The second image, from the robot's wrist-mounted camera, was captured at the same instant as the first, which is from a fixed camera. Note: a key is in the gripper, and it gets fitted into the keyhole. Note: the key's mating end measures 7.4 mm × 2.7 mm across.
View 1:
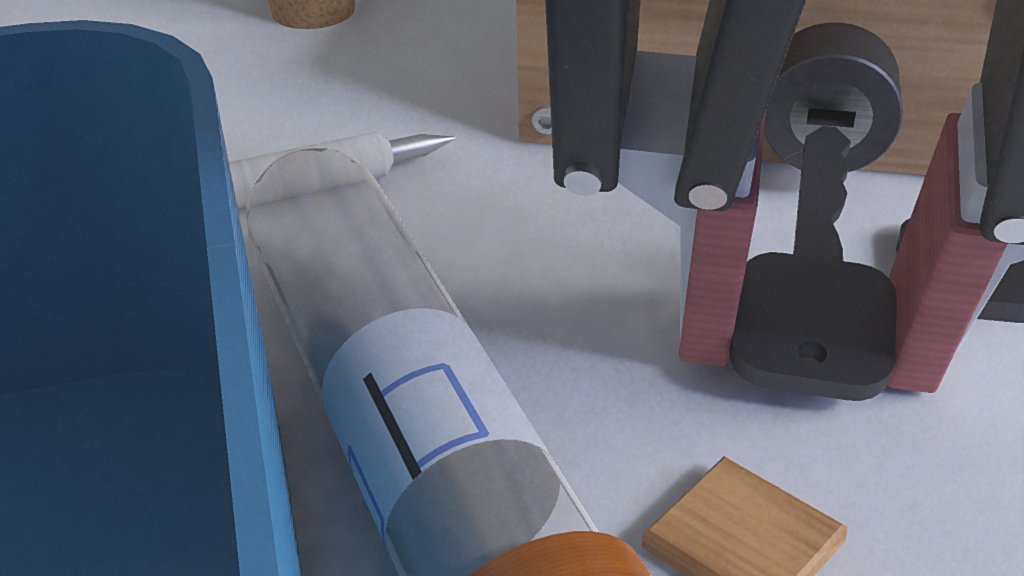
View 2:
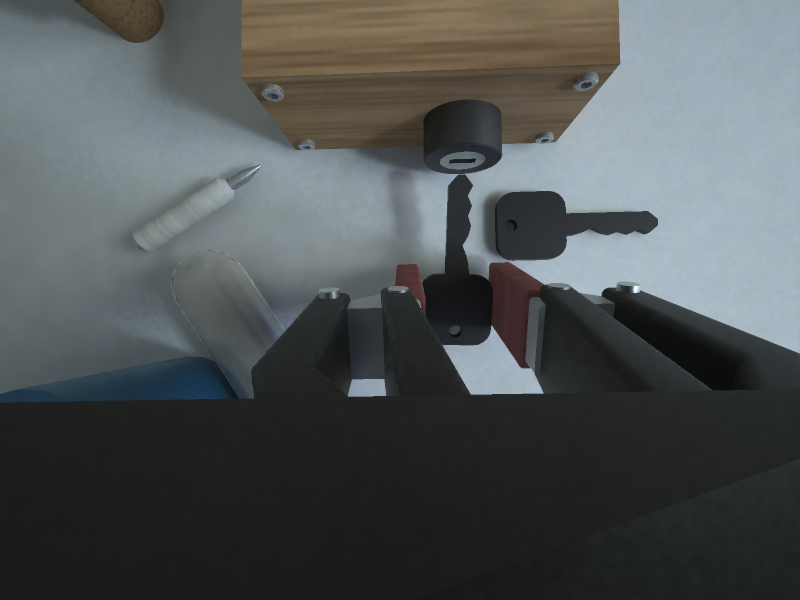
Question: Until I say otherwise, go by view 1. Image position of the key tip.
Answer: [828, 132]

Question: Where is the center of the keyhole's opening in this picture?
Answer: [831, 117]

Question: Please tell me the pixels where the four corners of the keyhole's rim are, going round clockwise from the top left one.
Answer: [808, 108], [856, 111], [853, 127], [806, 124]

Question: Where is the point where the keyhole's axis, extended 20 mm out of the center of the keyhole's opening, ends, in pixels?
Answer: [832, 182]

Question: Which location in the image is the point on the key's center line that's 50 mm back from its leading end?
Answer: [809, 374]

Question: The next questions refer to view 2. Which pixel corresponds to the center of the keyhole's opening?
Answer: [462, 160]

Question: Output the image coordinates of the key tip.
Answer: [461, 175]

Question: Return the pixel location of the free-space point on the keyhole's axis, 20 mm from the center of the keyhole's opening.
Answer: [463, 227]

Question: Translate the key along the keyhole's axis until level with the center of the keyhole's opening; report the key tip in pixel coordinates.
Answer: [460, 161]

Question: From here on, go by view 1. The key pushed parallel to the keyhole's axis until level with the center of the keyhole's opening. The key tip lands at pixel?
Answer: [828, 119]

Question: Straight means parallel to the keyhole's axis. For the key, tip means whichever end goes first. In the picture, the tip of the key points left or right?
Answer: right

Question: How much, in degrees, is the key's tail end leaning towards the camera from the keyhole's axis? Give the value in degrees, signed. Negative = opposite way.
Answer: -11

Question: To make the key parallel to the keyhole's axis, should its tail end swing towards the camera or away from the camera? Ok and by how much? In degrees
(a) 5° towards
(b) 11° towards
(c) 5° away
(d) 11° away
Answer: b

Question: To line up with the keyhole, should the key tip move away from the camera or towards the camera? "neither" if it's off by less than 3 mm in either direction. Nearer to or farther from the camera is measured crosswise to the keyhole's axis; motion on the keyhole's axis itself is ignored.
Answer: neither

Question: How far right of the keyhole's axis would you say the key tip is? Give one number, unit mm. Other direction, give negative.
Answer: -0.5

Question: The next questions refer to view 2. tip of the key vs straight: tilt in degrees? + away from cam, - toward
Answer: -12°

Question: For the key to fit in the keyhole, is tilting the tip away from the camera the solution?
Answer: Yes
